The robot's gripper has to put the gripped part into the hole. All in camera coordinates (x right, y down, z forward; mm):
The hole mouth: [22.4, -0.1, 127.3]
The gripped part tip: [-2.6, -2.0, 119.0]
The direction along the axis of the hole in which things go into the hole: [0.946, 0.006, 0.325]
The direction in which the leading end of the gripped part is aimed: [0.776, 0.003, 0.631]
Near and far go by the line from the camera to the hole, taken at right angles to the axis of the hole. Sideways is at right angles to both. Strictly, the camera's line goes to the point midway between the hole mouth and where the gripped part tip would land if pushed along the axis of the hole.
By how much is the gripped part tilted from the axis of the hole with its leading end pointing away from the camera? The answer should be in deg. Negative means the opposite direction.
20

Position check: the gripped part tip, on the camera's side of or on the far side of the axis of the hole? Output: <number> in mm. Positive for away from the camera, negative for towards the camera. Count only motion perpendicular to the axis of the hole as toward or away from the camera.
0.3

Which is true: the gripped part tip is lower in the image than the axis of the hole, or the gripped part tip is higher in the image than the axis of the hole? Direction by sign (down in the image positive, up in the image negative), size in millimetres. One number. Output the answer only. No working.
-1.7
